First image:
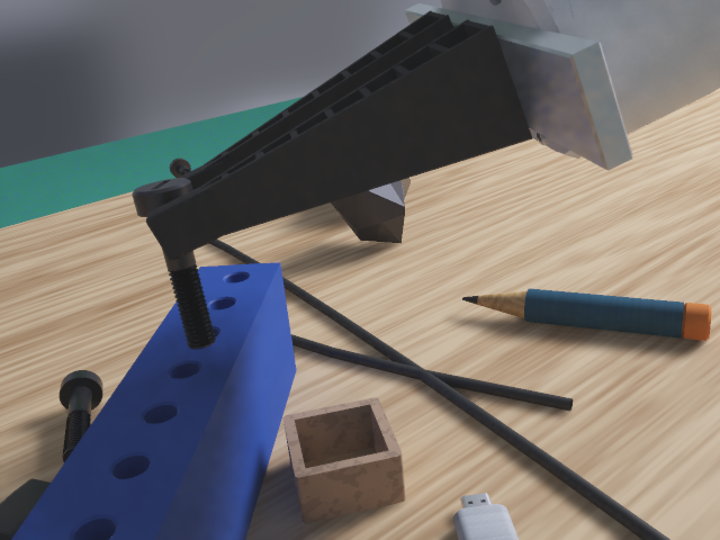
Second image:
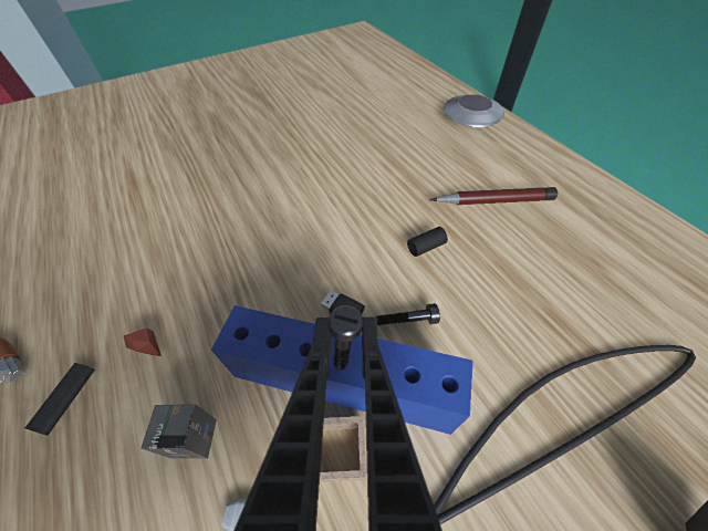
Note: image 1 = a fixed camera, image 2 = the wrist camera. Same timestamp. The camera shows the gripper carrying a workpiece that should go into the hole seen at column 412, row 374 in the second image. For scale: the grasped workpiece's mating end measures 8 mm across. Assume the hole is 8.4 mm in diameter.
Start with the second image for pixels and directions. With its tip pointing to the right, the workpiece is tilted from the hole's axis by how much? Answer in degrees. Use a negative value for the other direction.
-5
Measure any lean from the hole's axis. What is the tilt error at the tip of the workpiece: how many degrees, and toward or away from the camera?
4° toward the camera
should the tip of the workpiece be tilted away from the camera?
yes
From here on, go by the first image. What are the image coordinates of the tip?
[202, 343]
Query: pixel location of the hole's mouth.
[221, 303]
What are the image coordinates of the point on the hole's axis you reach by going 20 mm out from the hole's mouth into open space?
[211, 247]
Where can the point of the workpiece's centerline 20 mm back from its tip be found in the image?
[184, 276]
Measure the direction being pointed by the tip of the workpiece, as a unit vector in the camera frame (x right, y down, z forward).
[0.17, 0.94, 0.31]
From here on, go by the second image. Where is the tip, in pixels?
[340, 363]
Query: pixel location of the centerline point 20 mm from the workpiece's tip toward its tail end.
[342, 346]
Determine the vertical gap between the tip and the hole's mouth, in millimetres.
6.8 mm
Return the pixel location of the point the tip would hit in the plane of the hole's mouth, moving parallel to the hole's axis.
[341, 367]
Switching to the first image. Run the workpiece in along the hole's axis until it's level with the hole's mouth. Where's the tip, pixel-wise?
[206, 364]
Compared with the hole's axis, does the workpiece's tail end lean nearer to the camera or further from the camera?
Further
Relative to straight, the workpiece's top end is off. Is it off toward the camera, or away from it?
away
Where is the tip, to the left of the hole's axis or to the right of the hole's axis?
Left
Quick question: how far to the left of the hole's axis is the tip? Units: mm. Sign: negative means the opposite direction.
8.0
